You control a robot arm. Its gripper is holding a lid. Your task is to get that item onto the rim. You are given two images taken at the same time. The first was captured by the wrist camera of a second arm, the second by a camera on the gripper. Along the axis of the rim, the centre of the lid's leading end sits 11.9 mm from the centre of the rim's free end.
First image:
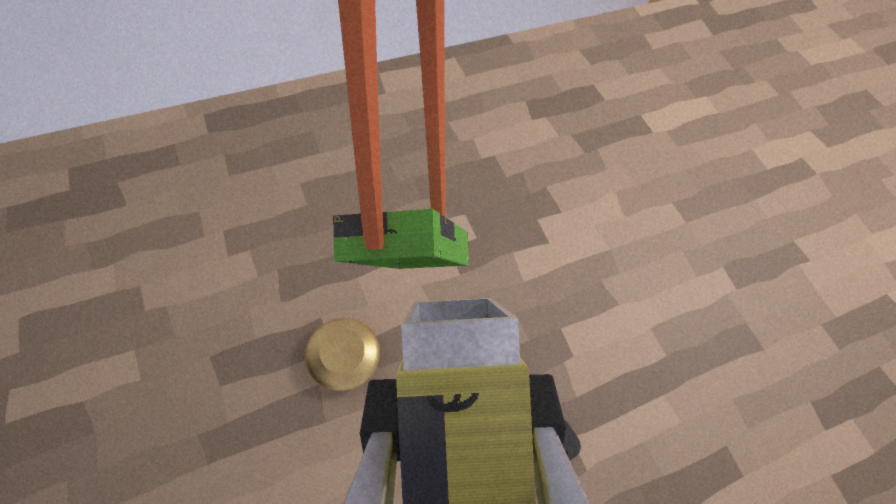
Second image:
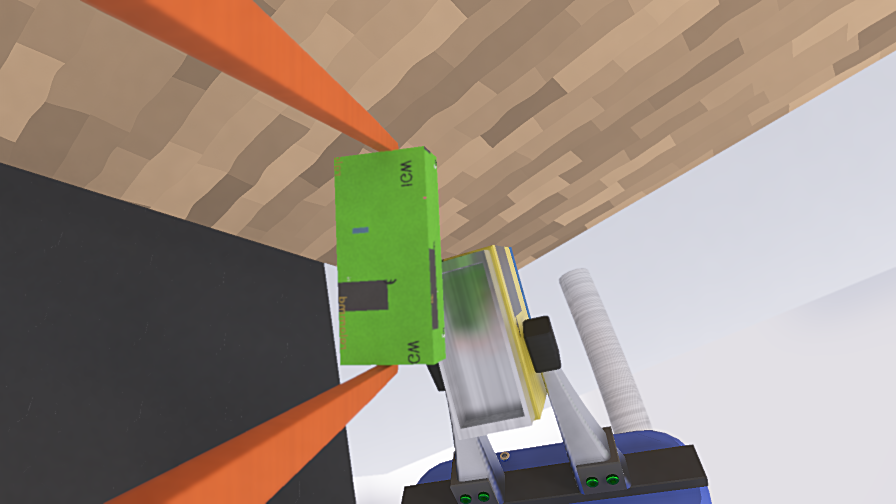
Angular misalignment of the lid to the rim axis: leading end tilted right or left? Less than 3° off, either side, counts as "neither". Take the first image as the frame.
neither
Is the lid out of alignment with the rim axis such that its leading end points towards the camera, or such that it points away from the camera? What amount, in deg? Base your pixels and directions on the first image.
towards, 4°
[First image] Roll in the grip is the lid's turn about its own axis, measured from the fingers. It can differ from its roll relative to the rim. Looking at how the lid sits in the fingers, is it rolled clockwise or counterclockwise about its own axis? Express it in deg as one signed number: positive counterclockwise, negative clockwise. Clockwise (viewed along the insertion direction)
4
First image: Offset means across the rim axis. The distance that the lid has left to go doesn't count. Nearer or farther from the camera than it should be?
farther
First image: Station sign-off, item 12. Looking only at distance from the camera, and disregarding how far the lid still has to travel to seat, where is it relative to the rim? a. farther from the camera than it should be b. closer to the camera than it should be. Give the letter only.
a
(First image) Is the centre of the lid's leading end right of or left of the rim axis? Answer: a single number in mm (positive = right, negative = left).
-12
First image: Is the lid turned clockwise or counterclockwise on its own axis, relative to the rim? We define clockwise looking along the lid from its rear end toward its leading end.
clockwise
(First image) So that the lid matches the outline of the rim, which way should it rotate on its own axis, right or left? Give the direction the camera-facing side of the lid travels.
right
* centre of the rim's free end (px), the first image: x=455, y=308
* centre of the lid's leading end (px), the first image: x=412, y=263
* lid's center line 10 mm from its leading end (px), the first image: x=411, y=233
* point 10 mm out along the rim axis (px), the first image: x=453, y=270
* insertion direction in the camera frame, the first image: [0.05, 1.00, -0.01]
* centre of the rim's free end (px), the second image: x=471, y=345
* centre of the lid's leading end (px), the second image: x=397, y=259
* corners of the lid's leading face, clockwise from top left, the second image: x=352, y=168, x=436, y=157, x=446, y=358, x=359, y=359
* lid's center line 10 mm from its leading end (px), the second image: x=385, y=257
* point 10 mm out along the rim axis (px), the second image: x=464, y=351
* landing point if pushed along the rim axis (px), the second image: x=410, y=259
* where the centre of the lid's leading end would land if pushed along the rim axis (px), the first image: x=414, y=300
